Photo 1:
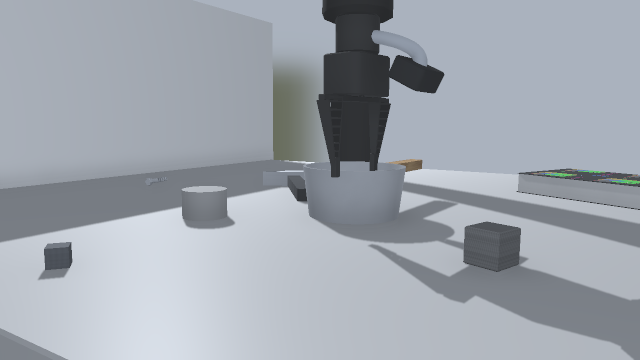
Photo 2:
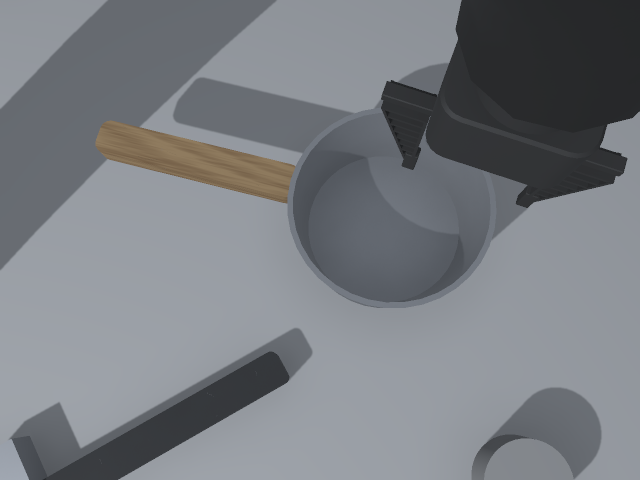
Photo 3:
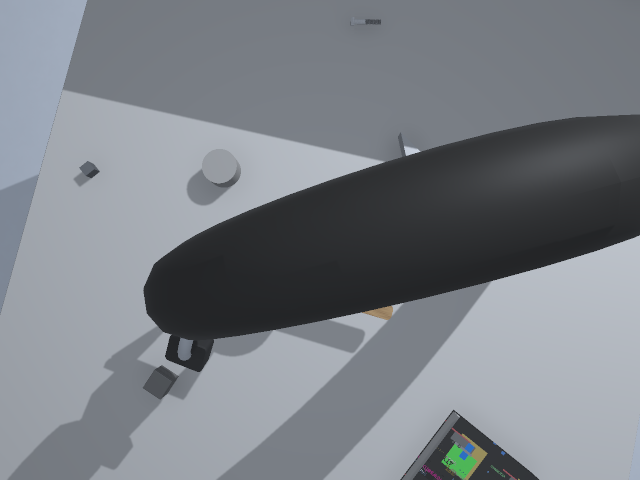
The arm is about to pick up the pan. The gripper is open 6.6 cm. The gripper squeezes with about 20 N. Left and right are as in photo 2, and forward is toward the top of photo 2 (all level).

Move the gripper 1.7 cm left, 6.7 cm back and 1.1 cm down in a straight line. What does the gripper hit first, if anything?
Nothing
